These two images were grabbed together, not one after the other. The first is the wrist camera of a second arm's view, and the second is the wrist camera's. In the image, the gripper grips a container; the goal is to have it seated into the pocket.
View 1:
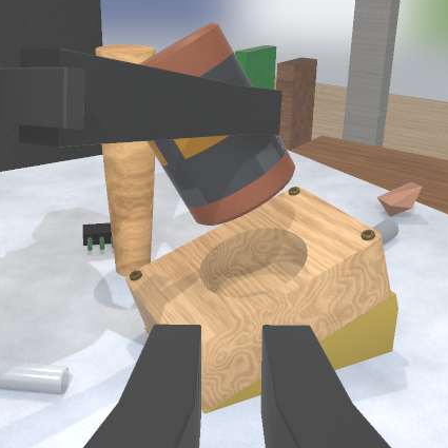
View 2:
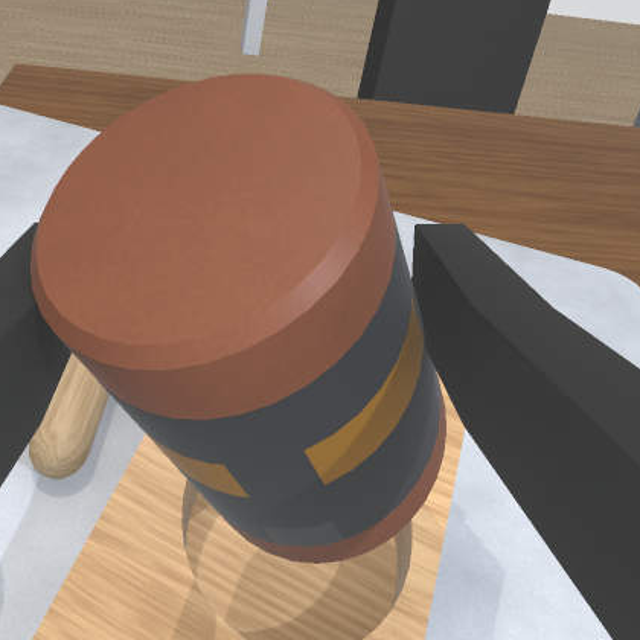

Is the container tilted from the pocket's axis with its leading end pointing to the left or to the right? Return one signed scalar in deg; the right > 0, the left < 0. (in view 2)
18

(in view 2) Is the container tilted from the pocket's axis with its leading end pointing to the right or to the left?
right
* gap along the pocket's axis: 3.46 cm

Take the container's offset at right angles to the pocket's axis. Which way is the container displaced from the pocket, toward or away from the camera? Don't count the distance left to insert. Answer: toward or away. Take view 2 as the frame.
away
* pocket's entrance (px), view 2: [296, 509]
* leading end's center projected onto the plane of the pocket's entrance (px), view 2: [306, 484]

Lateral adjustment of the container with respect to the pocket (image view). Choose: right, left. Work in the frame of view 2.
Left

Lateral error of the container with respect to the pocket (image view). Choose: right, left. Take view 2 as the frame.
Right
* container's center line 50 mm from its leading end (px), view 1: [191, 100]
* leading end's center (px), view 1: [246, 195]
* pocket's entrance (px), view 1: [252, 260]
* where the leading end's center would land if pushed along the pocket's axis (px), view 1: [263, 254]
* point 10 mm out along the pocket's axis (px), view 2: [298, 493]
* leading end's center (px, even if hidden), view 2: [317, 417]
